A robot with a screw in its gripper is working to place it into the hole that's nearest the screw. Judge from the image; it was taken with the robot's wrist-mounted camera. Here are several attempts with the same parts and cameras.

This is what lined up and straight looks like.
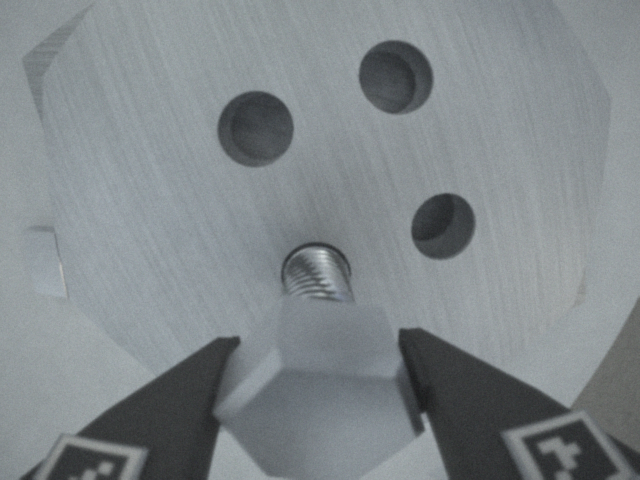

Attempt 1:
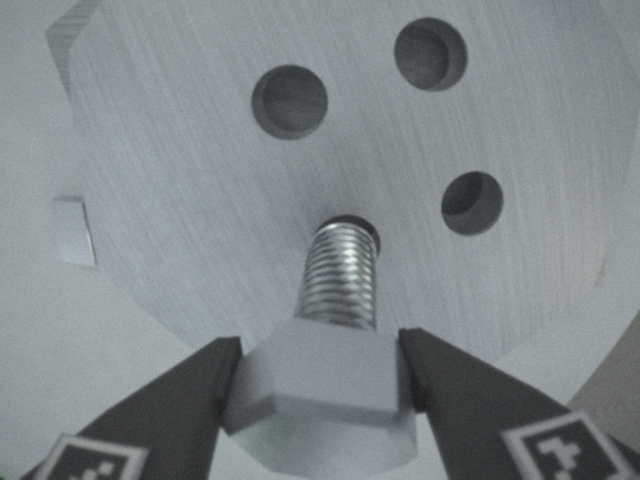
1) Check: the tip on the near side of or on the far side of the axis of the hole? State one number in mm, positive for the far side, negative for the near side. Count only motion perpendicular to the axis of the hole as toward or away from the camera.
-2.2

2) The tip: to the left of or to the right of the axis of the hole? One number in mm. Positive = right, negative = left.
-1.1

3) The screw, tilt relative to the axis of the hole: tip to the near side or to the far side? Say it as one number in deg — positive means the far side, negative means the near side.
-7.9

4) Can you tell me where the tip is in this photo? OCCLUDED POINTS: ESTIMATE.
x=343, y=250

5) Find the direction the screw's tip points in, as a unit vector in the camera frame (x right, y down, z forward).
[0.11, -0.55, 0.83]

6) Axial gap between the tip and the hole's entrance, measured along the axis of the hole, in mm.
6.4 mm

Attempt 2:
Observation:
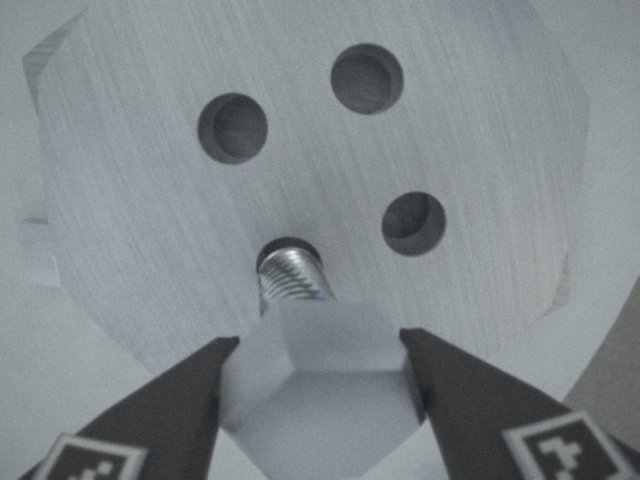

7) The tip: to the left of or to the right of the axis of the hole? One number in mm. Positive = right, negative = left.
0.6

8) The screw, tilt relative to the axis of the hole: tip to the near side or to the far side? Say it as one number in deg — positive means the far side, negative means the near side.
1.6

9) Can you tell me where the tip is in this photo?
x=290, y=276

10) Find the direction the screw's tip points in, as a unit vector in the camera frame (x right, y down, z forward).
[-0.18, -0.32, 0.93]

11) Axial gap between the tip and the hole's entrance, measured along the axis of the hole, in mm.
5.7 mm

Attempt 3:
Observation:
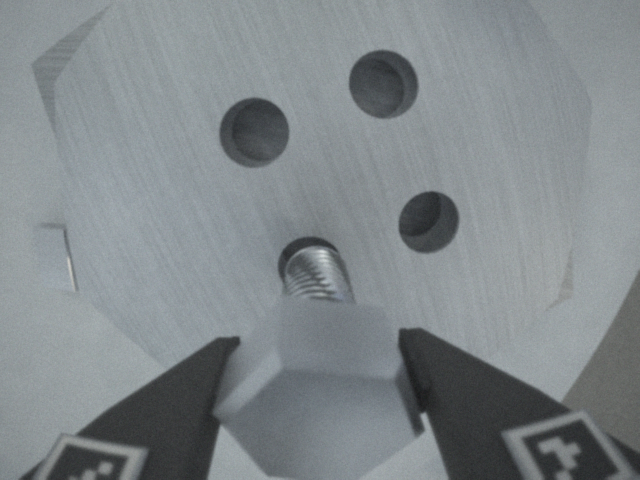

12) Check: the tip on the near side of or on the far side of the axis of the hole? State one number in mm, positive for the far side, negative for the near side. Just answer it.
-1.4

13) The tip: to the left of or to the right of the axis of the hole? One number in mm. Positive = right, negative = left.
1.9

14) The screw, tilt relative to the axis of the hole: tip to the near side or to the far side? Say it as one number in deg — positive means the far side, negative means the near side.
-0.1

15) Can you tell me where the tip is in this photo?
x=316, y=275

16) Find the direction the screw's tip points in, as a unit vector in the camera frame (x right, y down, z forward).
[-0.03, -0.33, 0.94]

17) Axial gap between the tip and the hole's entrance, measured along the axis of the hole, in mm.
9.2 mm
